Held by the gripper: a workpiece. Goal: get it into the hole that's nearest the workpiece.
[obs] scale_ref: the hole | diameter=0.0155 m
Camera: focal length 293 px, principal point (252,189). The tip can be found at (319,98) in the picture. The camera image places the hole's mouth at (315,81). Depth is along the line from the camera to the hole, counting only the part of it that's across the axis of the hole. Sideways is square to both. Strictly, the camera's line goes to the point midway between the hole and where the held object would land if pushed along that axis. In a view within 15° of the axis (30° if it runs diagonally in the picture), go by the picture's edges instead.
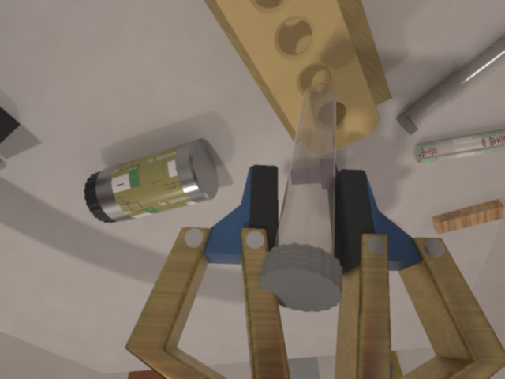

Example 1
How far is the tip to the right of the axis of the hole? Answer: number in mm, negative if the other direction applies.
-1
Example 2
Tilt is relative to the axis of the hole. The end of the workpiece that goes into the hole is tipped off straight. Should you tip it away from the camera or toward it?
toward
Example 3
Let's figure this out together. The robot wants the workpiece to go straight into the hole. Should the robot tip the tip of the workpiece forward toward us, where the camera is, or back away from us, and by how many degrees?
Forward toward us, 6 degrees.
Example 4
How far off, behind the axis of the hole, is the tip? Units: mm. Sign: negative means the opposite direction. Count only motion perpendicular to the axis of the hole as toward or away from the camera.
-1
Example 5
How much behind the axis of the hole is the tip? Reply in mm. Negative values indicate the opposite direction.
-1
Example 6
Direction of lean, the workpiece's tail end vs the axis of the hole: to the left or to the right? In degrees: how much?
10° left
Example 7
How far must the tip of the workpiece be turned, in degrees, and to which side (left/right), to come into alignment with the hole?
10 degrees, left
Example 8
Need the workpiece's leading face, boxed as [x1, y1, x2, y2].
[304, 83, 334, 111]
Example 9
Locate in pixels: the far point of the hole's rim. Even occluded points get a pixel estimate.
(319,94)
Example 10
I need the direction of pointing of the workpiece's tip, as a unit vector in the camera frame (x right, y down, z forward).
[0.21, -0.67, 0.71]
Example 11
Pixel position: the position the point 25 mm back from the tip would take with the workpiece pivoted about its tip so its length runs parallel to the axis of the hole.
(328,129)
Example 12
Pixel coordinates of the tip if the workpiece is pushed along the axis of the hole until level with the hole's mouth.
(314,80)
